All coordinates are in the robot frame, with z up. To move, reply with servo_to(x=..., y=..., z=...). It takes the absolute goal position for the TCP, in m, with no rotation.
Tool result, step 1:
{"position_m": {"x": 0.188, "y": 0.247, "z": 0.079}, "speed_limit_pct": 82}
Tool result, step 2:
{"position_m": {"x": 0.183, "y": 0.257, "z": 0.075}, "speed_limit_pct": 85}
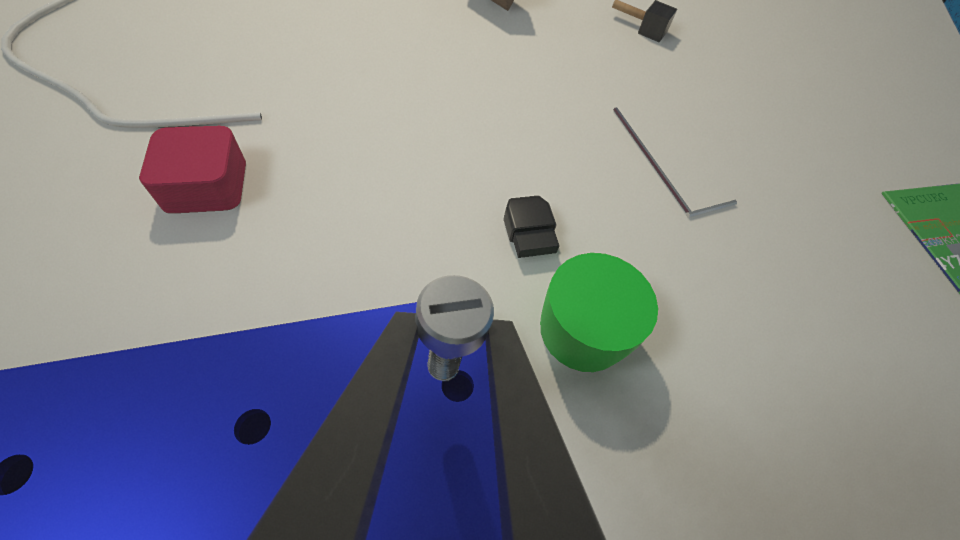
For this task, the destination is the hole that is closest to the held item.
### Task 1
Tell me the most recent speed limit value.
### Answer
85%
